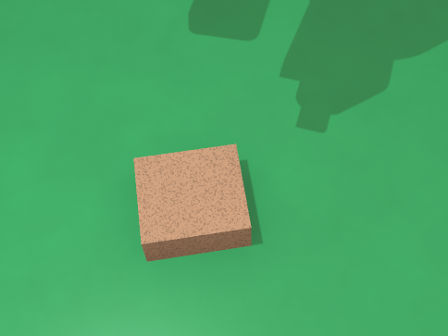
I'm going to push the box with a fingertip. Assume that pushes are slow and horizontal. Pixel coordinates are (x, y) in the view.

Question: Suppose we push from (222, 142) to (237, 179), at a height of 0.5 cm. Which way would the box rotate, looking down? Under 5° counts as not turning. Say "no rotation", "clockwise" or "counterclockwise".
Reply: clockwise
